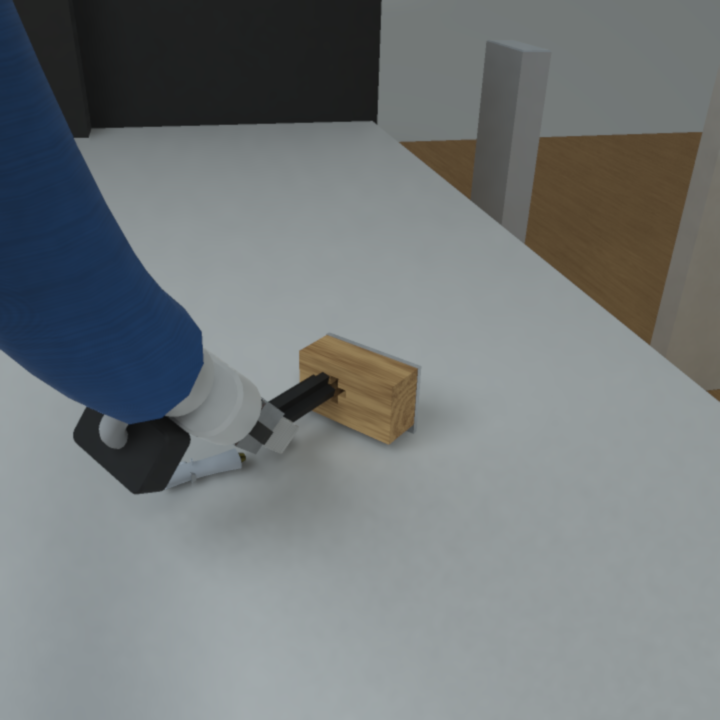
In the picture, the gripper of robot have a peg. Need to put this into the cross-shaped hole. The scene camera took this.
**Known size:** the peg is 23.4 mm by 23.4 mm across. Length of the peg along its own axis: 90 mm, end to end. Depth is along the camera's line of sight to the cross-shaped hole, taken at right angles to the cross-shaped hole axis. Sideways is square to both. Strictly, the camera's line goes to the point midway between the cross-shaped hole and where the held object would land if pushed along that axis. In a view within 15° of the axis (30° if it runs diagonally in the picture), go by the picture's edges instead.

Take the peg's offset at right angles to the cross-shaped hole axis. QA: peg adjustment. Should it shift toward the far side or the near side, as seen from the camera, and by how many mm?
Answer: Near side, 7.4 mm
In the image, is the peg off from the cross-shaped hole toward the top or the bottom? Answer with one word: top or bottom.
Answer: top
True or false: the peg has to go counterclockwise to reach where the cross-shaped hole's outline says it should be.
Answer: True.
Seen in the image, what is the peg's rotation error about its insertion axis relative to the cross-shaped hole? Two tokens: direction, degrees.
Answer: clockwise 13
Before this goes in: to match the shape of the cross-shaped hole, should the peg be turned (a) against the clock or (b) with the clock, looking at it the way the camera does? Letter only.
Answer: a
